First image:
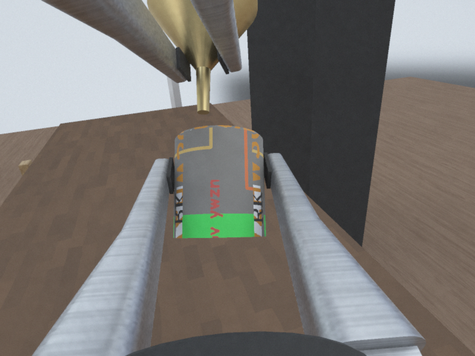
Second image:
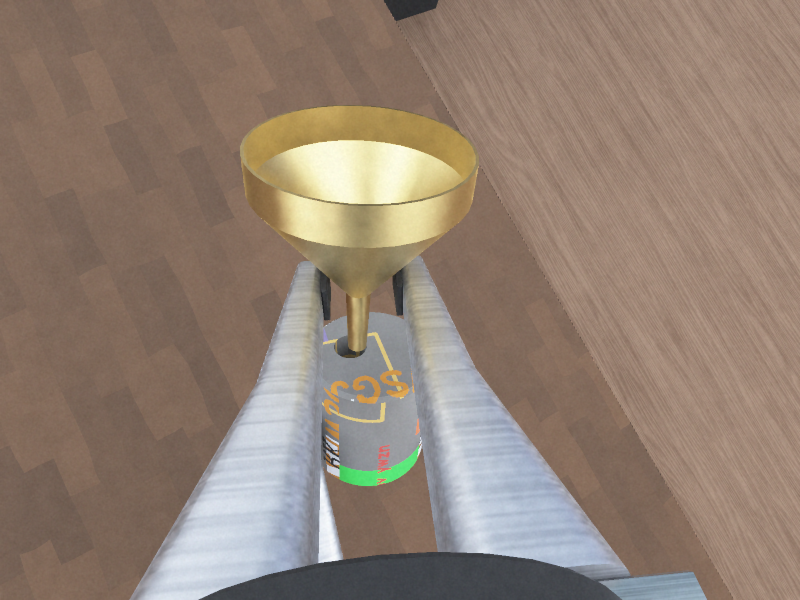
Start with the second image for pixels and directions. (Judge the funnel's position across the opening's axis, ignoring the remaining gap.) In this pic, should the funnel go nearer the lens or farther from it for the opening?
Farther
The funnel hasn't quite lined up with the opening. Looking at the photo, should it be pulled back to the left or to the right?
It should be pulled back to the left.
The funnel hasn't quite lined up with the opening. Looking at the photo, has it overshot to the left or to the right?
It has overshot to the right.
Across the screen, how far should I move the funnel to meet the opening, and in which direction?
2 mm to the left
